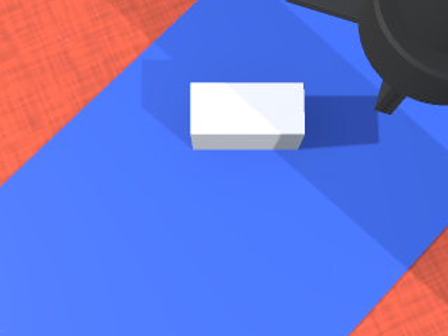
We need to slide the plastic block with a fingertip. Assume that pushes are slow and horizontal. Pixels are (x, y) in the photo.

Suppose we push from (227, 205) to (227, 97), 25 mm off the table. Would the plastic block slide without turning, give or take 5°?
No.
